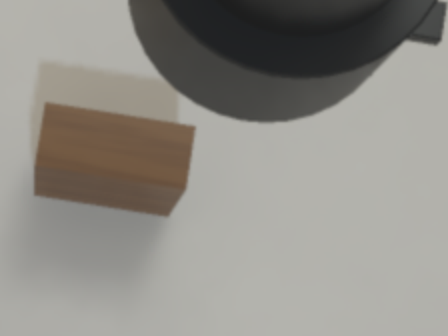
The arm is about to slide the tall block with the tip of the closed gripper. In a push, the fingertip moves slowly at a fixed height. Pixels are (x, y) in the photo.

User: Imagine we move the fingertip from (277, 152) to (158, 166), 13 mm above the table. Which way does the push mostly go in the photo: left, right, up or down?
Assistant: left

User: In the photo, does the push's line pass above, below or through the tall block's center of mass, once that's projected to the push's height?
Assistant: Through it

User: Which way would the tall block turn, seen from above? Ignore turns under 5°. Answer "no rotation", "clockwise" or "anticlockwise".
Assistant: no rotation
